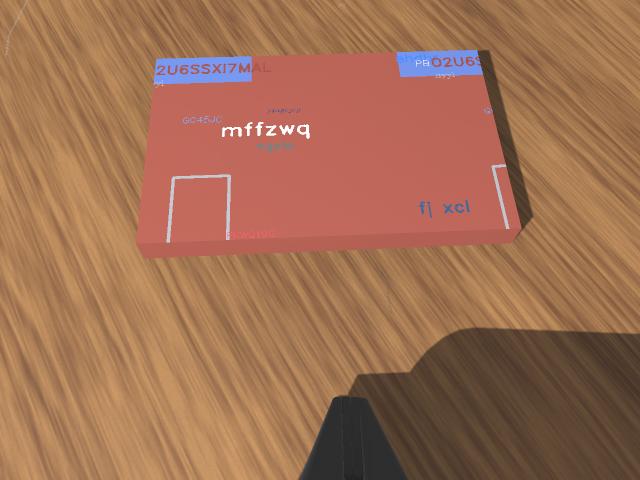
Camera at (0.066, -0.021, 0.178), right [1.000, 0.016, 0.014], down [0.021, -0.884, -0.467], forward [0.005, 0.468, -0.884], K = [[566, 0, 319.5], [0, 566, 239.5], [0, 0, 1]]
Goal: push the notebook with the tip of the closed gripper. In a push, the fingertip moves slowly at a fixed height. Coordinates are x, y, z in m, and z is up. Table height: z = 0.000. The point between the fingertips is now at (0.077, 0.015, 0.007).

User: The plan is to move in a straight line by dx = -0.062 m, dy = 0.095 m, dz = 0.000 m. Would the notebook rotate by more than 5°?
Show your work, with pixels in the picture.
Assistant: The push goes from (349, 402) to (183, 141).
In the picture, it goes mostly up.
The center of mass is at (323, 145).
The push's line passes left of the center of mass.
Pushing up, left of the center of mass, turns it clockwise.
Answer: Yes.
